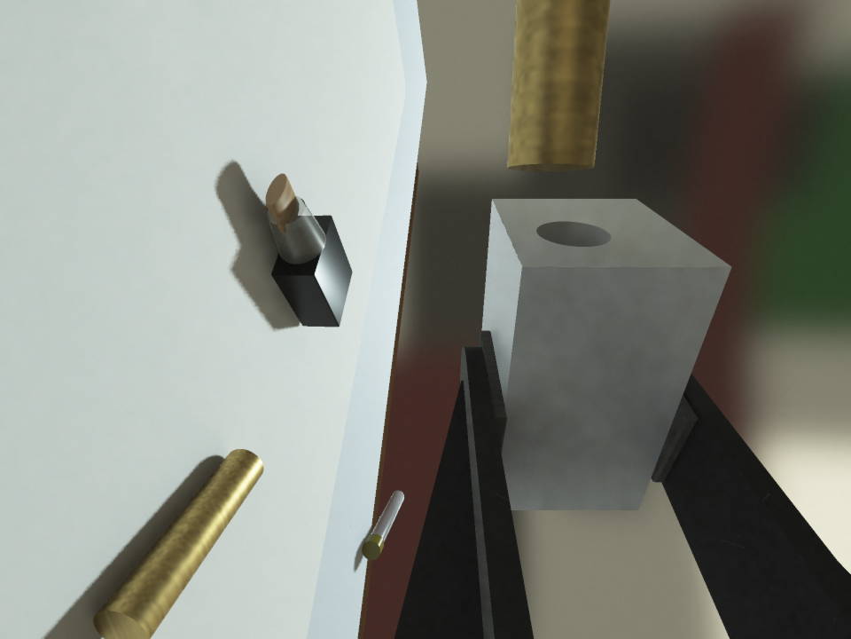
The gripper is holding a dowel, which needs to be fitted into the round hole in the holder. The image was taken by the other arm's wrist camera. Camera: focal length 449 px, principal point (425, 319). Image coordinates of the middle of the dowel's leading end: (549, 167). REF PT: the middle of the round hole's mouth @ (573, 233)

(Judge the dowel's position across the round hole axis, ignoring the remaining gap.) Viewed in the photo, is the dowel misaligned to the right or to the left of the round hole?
Left
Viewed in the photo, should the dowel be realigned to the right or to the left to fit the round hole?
Right
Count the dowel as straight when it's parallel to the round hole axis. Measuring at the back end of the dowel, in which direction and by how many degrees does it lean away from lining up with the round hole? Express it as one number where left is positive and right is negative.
+4°
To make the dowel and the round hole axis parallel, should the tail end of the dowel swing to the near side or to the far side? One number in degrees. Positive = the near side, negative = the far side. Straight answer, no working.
17
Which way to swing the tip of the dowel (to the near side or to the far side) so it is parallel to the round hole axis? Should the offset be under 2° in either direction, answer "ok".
far side
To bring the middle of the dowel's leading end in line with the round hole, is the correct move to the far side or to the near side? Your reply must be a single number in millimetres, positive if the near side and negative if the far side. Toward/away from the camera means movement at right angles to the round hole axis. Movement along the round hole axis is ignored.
-10.3
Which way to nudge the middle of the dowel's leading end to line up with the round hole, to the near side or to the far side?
far side
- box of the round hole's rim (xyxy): [536, 221, 611, 246]
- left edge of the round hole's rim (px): (536, 229)
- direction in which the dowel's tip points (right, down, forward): [-0.01, 0.97, 0.24]
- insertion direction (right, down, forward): [0.00, 0.86, 0.52]
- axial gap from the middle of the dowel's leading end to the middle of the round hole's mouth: 13.6 mm
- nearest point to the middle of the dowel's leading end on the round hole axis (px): (586, 156)
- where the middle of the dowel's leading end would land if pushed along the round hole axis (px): (538, 250)
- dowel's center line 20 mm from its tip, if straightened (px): (571, 10)
